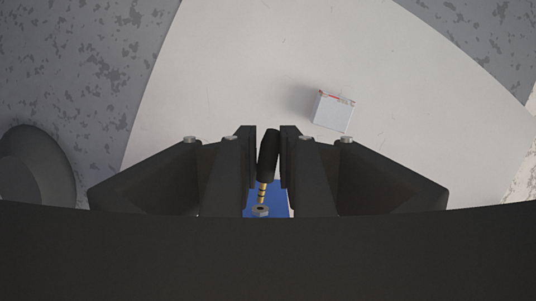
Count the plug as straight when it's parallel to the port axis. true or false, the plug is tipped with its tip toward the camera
false
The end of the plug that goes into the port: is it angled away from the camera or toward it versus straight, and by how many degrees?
Away from the camera, 5°
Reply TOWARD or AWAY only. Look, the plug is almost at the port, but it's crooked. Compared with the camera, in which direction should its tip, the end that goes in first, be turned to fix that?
TOWARD
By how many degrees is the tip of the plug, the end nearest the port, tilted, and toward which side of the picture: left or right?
7° to the left
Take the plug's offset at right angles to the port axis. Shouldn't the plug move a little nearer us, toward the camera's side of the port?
Yes
